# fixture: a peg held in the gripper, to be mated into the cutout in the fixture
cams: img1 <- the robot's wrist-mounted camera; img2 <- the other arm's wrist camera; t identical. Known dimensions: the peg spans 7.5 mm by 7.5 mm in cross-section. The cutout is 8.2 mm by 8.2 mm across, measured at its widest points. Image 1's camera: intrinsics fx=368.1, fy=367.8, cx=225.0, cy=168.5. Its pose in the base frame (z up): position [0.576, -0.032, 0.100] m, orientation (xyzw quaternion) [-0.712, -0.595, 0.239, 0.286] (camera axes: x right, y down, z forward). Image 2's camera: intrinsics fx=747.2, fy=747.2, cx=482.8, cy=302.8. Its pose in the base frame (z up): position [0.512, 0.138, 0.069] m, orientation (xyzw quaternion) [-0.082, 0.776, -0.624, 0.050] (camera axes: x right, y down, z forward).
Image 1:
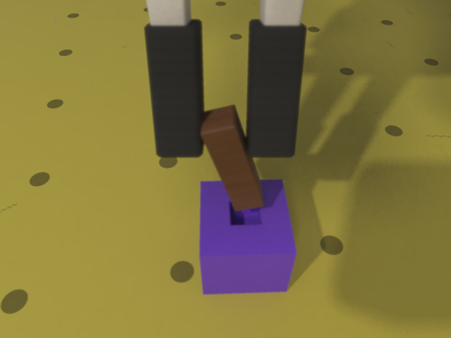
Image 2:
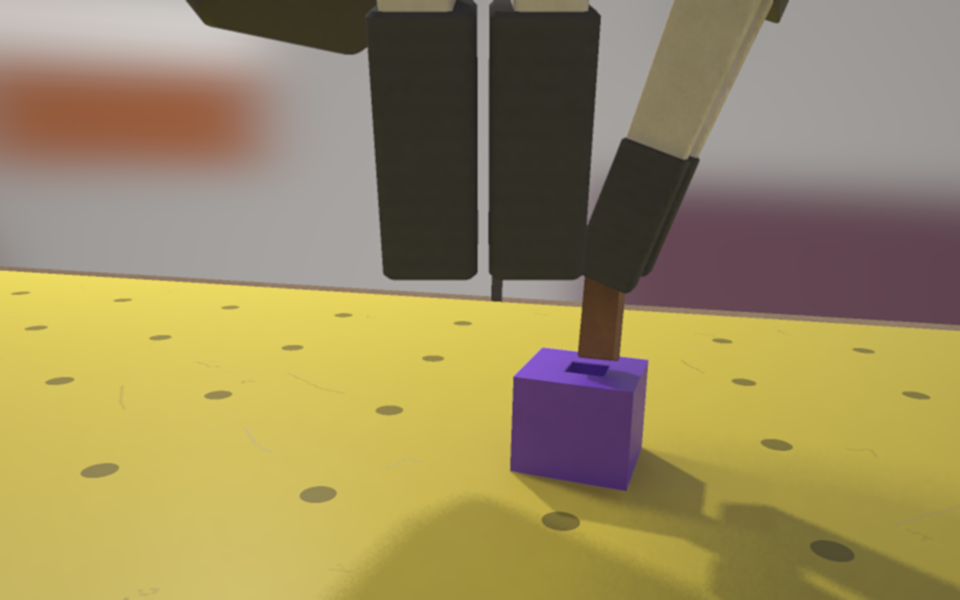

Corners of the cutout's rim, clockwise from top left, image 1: (229, 200), (259, 199), (262, 223), (230, 224)
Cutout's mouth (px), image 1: (245, 211)
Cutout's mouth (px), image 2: (587, 368)
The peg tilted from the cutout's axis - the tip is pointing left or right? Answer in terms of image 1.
Right
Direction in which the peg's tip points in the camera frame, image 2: [-0.10, 0.99, -0.05]
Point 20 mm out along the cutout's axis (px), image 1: (248, 158)
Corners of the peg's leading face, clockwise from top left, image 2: (579, 357), (586, 358), (617, 361), (611, 361)
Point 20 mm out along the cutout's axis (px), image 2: (592, 276)
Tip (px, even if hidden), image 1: (249, 198)
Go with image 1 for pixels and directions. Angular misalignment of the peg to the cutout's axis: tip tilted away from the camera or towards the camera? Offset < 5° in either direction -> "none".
none
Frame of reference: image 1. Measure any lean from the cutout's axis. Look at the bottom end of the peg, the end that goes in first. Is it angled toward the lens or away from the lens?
away
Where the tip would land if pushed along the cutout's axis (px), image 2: (597, 371)
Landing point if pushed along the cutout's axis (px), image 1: (248, 204)
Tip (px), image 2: (598, 359)
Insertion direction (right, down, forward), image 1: [0.00, 0.69, 0.72]
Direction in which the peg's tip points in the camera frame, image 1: [0.28, 0.64, 0.71]
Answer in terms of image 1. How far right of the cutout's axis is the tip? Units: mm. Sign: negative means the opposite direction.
1
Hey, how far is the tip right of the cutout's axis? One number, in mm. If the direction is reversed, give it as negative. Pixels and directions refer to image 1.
1
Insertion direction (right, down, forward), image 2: [-0.03, 0.98, 0.22]
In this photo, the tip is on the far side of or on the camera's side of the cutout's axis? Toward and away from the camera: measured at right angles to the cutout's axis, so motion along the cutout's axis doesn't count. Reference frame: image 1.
Far side
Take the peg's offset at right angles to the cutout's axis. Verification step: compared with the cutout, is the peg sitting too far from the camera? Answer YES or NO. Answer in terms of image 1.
YES
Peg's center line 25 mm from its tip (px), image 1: (222, 131)
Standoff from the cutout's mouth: 3 mm
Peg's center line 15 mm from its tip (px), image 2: (604, 288)
